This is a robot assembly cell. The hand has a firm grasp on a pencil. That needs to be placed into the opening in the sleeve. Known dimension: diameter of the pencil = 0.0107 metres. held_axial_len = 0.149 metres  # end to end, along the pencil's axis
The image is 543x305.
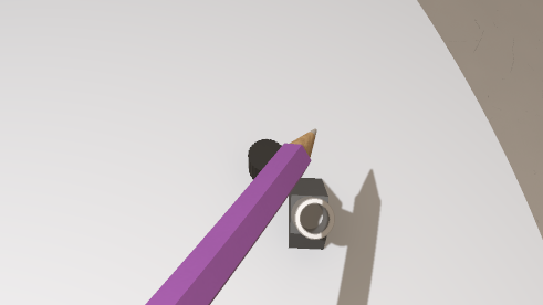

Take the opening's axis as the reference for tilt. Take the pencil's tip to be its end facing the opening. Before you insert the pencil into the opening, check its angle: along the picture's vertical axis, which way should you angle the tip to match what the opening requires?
Down

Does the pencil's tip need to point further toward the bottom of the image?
Yes

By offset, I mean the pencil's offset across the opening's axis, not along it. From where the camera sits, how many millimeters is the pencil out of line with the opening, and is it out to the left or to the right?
3.0 mm, to the left

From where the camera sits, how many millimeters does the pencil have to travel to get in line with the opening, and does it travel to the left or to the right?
3.0 mm, to the right

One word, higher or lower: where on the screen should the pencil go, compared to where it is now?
lower

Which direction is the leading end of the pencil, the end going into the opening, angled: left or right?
right
